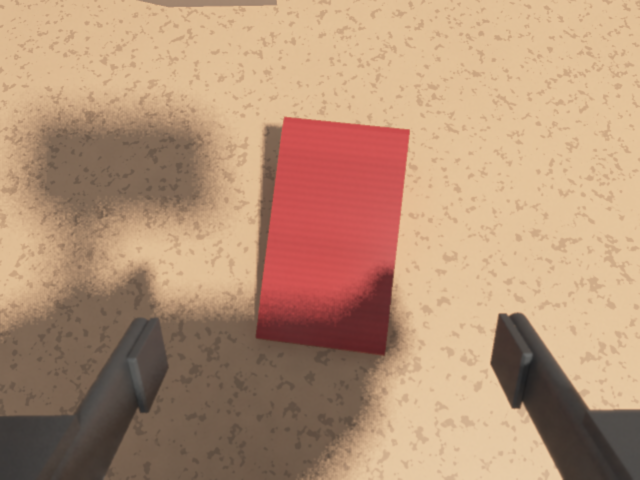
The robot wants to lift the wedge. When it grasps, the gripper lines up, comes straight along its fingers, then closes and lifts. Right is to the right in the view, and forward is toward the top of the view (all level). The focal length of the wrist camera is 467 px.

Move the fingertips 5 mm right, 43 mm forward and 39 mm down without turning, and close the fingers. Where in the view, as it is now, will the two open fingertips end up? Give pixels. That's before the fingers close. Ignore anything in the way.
(232, 227) and (451, 223)

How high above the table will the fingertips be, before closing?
11 mm

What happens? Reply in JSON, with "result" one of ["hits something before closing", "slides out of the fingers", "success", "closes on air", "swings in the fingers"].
{"result": "success"}

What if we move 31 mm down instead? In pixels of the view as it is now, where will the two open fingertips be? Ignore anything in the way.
(201, 357) and (456, 354)

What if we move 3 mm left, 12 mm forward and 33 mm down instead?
(197, 315) and (441, 312)

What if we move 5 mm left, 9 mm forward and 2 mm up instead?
(141, 299) and (465, 295)
